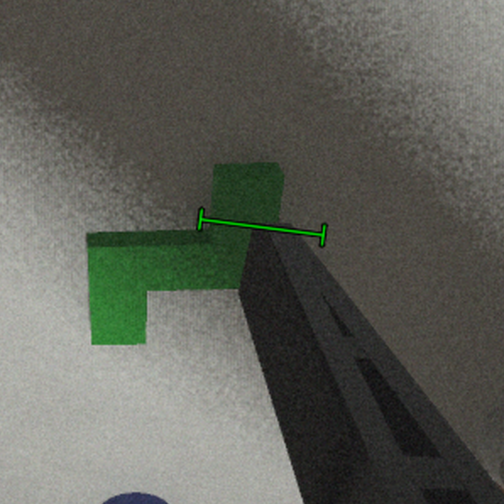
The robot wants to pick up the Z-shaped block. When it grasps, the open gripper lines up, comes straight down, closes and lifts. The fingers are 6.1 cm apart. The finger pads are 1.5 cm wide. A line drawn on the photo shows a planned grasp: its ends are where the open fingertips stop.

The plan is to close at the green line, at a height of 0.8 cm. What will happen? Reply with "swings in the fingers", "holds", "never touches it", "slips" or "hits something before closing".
holds
